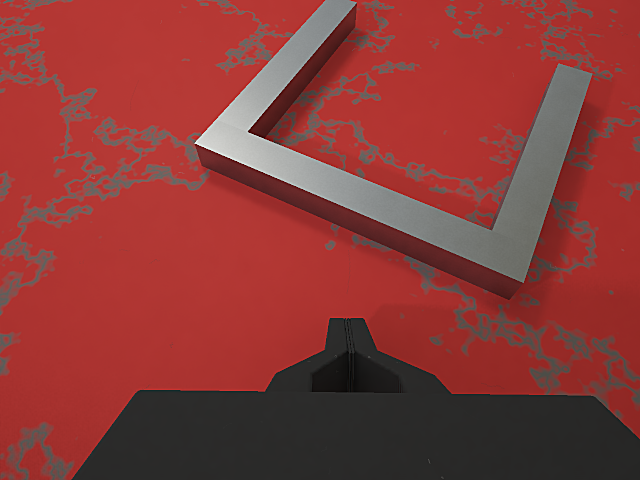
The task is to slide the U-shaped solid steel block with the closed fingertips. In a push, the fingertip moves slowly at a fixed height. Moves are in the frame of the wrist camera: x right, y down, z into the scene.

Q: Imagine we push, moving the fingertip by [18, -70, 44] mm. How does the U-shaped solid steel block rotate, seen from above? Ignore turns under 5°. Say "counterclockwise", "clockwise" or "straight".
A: straight

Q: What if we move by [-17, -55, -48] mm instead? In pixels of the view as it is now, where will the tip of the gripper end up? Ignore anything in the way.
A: [295, 176]
